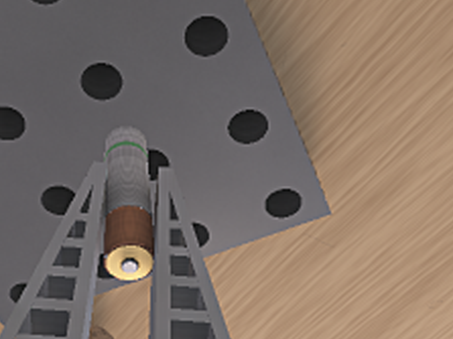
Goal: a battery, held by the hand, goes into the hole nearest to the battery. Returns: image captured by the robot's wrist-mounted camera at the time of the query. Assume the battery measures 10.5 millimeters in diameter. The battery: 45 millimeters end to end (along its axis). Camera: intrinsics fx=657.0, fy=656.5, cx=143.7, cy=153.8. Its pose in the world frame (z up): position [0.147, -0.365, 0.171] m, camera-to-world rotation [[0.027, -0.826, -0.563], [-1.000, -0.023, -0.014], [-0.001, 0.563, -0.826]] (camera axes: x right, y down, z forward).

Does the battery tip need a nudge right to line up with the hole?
no
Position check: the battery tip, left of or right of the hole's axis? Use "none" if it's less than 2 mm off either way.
right
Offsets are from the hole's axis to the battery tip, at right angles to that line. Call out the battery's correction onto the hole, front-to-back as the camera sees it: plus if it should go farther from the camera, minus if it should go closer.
+5.6 mm
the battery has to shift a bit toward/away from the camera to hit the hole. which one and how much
away, 5.6 mm
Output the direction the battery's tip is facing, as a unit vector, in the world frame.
[0.00, 0.04, -1.00]
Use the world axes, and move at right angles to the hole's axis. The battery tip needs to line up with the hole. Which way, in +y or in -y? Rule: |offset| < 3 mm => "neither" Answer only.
+y
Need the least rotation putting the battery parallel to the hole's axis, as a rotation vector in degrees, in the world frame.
[-2, 0, 0]
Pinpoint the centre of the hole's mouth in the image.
(101, 81)
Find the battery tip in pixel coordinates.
(125, 142)
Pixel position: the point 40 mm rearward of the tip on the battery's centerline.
(129, 249)
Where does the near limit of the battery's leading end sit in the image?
(127, 126)
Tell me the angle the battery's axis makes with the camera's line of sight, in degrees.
33 degrees
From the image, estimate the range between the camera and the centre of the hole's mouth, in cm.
20.8 cm
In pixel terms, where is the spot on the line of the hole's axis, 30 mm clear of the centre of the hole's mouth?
(95, 133)
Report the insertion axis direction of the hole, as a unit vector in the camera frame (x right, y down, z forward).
[0.00, -0.56, 0.83]
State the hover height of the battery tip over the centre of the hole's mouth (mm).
42.2 mm
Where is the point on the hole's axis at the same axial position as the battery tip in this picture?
(92, 158)
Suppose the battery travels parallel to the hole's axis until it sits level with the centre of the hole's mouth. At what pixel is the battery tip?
(129, 68)
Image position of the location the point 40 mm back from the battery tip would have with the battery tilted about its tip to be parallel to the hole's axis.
(120, 249)
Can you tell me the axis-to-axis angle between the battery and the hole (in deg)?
2 degrees
